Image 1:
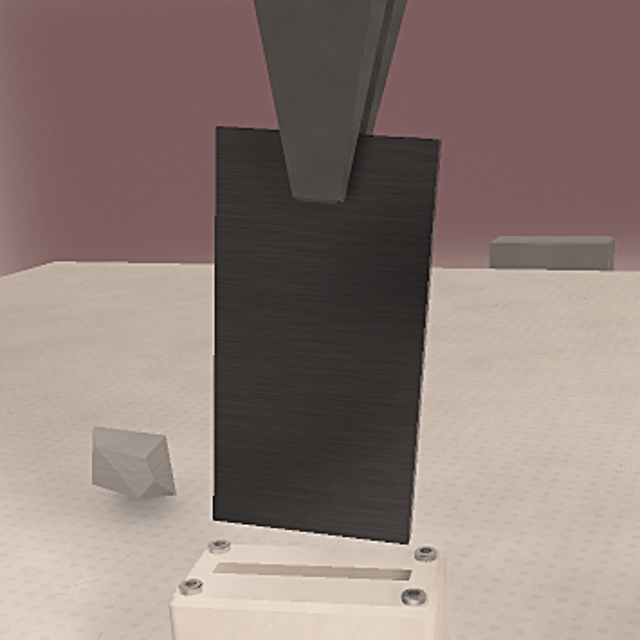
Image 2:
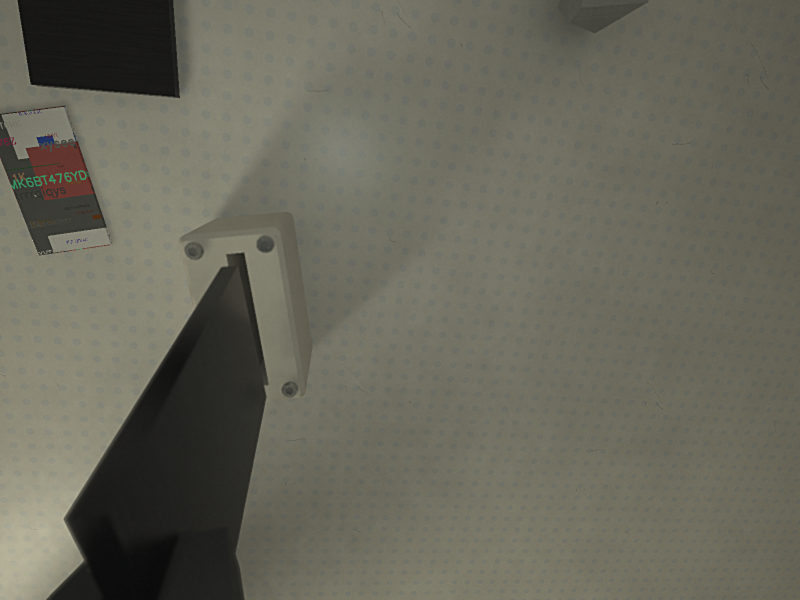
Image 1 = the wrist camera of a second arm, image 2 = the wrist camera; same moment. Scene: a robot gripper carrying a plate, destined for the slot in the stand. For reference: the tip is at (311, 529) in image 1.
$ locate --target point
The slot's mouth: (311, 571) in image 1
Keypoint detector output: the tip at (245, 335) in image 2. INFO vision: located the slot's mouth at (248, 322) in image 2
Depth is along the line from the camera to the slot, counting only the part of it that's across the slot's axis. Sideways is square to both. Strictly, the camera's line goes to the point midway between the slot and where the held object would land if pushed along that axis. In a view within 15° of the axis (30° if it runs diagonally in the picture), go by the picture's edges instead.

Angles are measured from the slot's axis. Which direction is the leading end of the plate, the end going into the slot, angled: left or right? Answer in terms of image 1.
left
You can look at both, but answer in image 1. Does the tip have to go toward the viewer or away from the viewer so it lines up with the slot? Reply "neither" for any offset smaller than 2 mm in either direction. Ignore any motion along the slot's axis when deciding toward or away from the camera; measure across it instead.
neither
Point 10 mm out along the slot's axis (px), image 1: (308, 536)
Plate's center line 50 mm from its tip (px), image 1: (319, 341)
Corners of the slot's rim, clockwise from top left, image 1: (219, 562), (412, 569), (409, 580), (211, 572)
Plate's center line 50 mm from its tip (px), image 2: (213, 429)
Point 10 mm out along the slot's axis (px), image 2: (242, 333)
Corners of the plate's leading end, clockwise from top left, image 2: (221, 266), (238, 264), (266, 396), (252, 398)
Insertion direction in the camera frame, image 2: [-0.12, -0.30, 0.95]
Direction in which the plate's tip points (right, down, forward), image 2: [-0.15, -0.40, 0.91]
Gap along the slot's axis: 12 mm
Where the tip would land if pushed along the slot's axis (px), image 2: (251, 324)
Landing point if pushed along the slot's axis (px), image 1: (314, 569)
